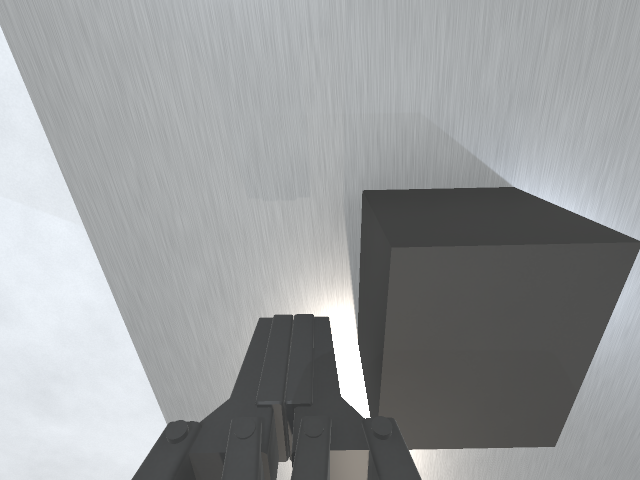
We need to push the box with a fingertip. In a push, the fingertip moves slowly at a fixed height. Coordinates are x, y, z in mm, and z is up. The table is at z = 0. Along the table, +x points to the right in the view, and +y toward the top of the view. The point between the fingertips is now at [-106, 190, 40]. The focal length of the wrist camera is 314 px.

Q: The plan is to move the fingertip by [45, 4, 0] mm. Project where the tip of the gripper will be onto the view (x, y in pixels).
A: [421, 330]

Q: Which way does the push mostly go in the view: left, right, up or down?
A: right

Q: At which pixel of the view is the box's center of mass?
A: [450, 307]

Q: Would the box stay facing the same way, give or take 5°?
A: Yes

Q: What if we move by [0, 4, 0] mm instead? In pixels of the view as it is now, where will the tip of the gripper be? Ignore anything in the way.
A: [295, 331]

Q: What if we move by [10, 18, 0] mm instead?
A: [322, 297]
